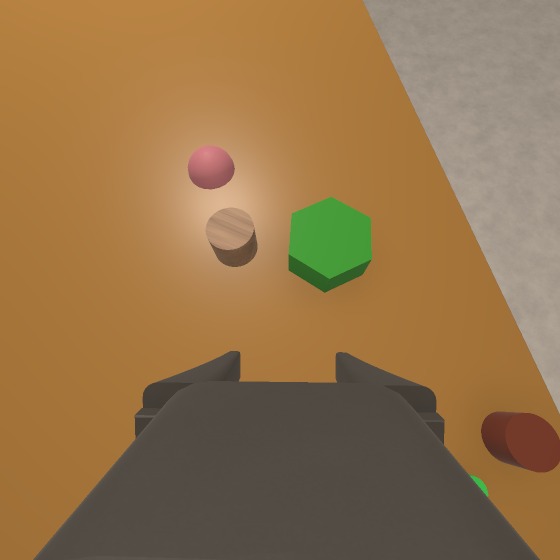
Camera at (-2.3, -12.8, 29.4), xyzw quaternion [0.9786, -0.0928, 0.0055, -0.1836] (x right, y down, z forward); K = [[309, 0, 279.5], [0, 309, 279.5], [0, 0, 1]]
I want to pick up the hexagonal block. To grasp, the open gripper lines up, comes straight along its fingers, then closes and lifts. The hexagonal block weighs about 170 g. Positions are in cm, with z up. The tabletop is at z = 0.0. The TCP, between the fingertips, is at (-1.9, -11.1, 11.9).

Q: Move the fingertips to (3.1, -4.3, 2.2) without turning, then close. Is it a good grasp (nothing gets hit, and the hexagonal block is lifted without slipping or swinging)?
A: No.
